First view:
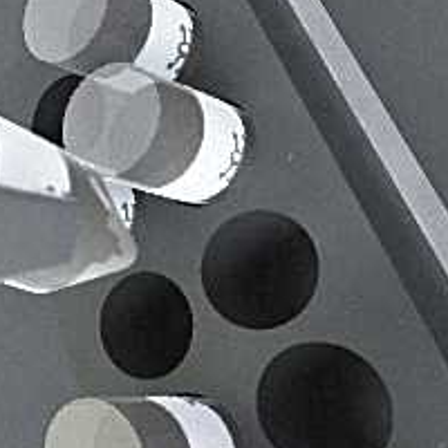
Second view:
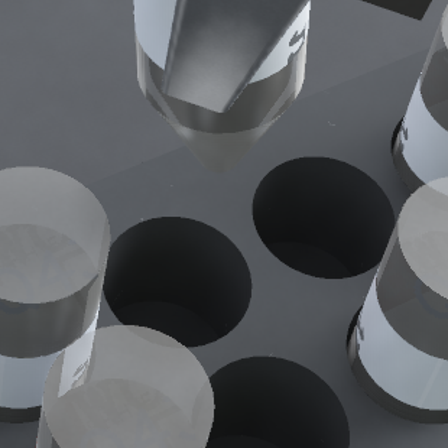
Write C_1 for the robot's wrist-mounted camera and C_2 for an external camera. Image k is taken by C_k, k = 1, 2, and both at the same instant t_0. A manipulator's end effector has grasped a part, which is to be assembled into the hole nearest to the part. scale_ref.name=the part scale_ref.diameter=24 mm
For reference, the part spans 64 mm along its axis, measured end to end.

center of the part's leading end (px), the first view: [123, 253]
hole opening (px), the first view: [256, 269]
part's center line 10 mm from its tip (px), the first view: [90, 239]
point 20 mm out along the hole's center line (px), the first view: [205, 259]
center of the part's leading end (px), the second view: [219, 156]
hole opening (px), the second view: [176, 280]
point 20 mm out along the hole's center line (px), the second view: [192, 215]
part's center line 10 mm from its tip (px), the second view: [219, 116]
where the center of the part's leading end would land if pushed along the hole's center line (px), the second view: [183, 299]
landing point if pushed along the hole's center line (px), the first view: [239, 273]

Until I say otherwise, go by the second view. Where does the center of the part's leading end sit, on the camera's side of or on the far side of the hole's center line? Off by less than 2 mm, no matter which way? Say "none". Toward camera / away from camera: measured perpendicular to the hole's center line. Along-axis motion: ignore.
camera's side

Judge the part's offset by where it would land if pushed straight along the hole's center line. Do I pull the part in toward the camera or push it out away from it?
Push it out away from the camera, 3 mm.

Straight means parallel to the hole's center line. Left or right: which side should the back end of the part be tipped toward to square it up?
Right

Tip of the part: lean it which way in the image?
Left

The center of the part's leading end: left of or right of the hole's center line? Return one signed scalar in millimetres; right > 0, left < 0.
2
